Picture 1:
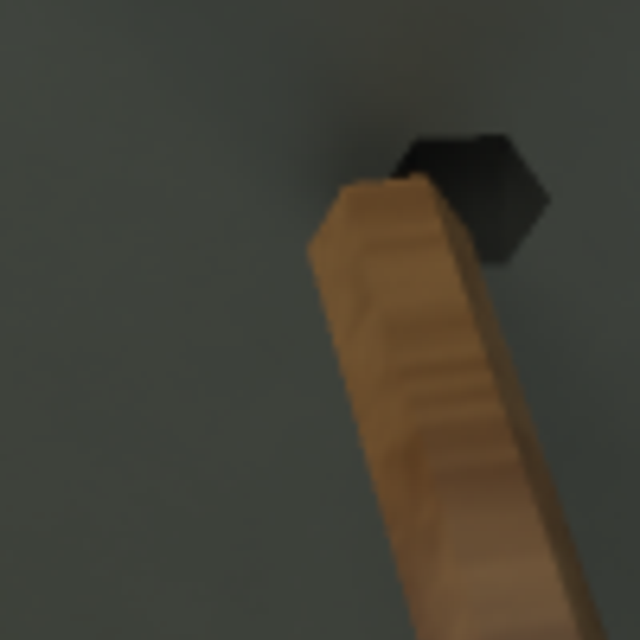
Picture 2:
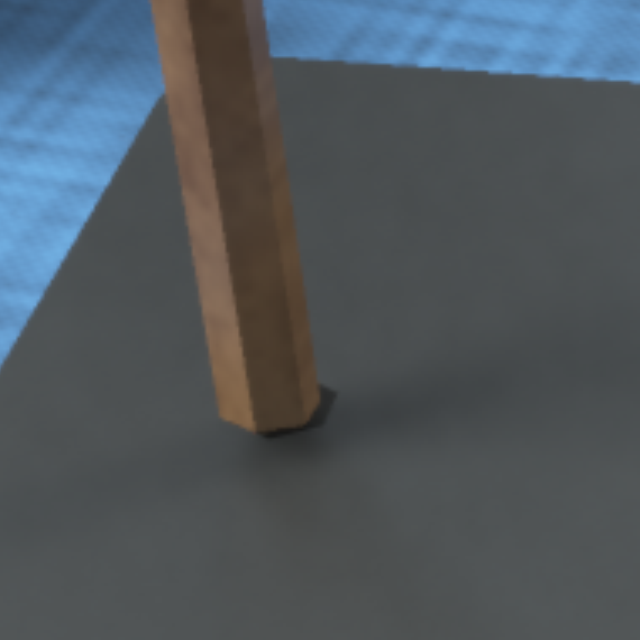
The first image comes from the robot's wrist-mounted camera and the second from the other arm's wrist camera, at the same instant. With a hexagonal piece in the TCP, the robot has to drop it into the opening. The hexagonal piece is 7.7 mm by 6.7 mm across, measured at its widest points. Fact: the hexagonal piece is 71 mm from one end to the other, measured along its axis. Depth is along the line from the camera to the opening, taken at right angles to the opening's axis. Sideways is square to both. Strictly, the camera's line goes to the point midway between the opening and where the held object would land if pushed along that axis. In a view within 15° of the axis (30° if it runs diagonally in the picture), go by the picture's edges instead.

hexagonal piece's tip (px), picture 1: (386, 235)
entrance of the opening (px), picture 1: (462, 201)
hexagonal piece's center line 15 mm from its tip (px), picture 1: (445, 423)
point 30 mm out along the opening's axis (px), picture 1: (478, 604)
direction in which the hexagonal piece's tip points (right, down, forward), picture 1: [-0.21, -0.63, 0.75]
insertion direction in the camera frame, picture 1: [-0.05, -0.64, 0.77]
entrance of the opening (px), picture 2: (284, 406)
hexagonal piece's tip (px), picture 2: (271, 412)
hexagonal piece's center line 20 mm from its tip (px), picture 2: (233, 169)
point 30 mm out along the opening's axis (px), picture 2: (204, 67)
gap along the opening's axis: 2 mm
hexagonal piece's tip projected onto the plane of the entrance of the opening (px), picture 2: (276, 434)
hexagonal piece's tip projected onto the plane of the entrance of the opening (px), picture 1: (386, 210)
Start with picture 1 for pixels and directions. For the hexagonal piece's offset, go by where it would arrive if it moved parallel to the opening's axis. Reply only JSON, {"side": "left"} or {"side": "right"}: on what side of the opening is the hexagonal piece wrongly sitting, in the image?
{"side": "left"}
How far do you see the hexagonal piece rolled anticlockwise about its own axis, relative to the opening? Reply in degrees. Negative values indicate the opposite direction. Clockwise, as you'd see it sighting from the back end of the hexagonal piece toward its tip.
1
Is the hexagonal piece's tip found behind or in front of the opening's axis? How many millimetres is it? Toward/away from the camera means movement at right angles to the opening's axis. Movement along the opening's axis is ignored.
0 mm
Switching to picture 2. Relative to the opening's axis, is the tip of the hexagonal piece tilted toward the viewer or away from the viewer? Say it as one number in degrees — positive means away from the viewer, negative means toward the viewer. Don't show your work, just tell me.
-9
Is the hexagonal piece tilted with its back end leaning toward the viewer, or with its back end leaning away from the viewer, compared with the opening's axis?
away
